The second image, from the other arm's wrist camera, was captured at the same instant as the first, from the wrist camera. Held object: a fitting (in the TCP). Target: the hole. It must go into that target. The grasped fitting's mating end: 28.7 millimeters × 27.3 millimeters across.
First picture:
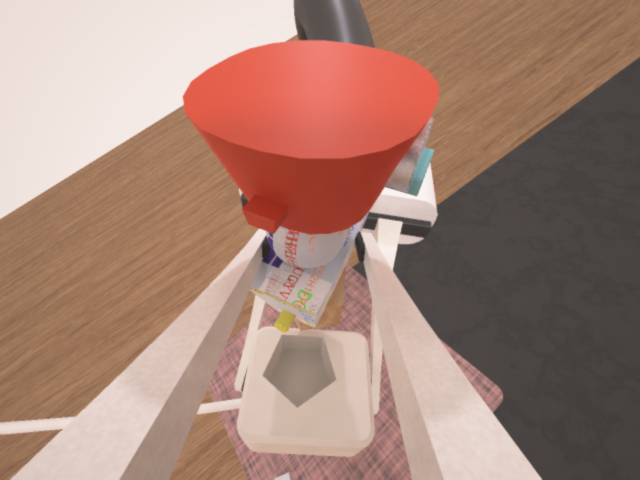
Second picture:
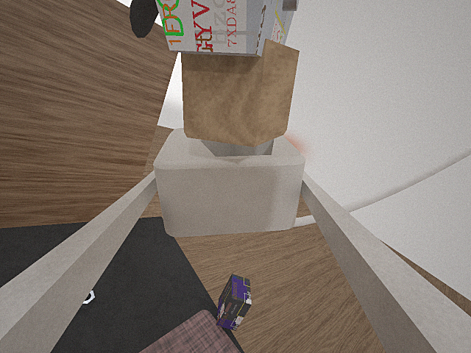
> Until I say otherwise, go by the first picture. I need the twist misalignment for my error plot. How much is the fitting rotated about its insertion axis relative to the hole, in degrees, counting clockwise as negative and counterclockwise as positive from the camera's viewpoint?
-23°
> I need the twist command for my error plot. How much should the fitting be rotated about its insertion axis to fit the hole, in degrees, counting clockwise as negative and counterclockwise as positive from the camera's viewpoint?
23°
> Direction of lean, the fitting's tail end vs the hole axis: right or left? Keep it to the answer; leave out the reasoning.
Left
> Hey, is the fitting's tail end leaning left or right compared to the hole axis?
Left
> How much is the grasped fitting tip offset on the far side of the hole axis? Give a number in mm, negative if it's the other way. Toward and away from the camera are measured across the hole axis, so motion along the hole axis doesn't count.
+24.5
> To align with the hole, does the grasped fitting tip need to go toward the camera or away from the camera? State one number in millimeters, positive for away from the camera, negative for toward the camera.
-24.5
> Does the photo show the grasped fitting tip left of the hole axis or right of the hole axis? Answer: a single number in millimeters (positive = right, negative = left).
+3.9
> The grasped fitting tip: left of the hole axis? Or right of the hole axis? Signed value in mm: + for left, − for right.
-3.9
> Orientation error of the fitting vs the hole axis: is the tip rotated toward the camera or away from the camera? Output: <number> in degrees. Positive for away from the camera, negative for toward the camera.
+2
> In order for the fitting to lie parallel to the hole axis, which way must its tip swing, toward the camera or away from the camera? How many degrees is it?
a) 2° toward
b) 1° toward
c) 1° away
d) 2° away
a
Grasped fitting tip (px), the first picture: (315, 304)
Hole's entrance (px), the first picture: (300, 365)
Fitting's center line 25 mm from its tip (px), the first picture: (315, 275)
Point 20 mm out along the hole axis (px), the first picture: (301, 347)
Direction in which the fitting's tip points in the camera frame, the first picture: [-0.01, 0.64, 0.77]
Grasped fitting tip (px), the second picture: (233, 132)
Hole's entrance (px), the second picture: (239, 143)
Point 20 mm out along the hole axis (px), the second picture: (240, 91)
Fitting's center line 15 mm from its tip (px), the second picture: (236, 73)
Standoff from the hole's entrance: 11.6 mm
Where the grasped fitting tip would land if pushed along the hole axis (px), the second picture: (233, 169)
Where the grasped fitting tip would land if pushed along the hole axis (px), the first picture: (313, 316)
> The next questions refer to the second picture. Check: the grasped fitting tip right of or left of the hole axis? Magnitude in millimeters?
2.0 mm left
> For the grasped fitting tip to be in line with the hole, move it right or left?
Right
